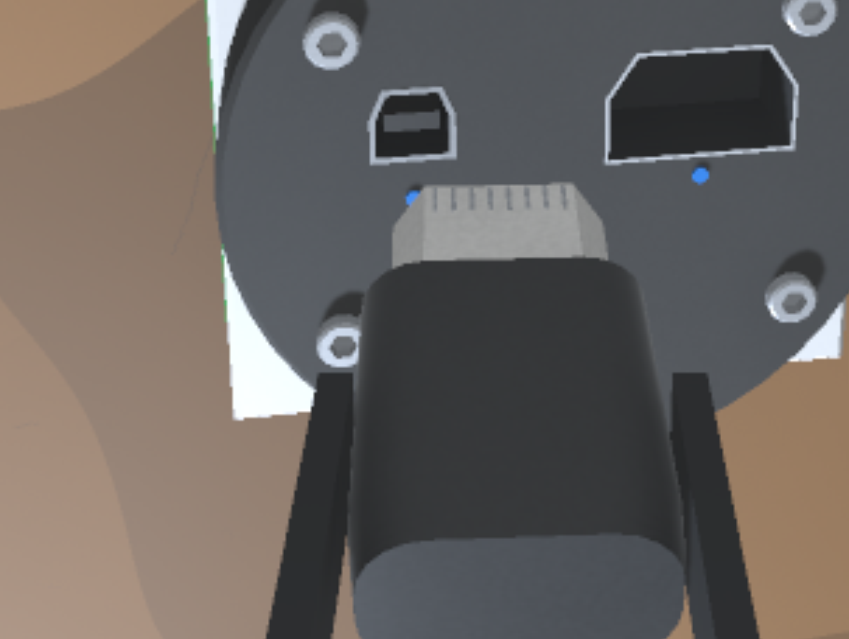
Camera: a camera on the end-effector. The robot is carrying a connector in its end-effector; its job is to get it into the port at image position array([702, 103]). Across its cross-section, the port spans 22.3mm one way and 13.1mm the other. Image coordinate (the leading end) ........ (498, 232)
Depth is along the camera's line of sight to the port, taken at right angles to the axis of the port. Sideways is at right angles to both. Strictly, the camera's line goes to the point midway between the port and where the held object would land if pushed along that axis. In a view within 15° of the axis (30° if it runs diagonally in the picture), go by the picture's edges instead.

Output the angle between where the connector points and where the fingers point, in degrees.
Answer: 9
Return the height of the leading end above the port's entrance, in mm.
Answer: 16
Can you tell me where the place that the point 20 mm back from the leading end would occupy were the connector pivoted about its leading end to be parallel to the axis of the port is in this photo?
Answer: (529, 356)
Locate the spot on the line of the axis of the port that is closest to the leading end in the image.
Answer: (744, 175)
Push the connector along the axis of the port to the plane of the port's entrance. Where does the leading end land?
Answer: (478, 154)
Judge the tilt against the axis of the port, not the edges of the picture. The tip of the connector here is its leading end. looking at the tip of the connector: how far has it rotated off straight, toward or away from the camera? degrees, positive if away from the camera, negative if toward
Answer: -5°
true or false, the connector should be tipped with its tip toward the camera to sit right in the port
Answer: false
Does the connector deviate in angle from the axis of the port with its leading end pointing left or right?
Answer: right
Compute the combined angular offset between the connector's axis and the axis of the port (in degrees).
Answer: 10
